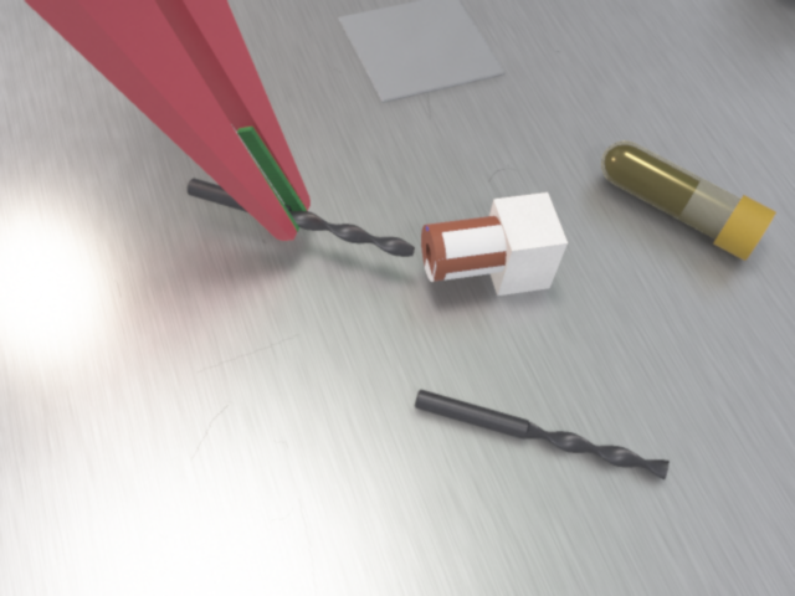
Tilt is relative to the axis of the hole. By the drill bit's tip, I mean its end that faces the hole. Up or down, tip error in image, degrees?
Down 24°

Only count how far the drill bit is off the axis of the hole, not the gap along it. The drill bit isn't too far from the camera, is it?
Yes, it is.

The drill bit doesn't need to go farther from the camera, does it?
No, it doesn't.

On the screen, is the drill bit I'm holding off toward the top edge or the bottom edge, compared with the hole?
top

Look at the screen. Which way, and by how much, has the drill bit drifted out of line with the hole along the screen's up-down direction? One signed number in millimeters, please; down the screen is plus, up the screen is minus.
-1 mm

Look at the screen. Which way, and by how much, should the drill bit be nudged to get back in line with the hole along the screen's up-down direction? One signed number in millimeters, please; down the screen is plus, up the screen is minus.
+1 mm

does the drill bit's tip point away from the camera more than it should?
no

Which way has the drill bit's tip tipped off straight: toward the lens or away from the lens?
Toward the lens, by 19°.
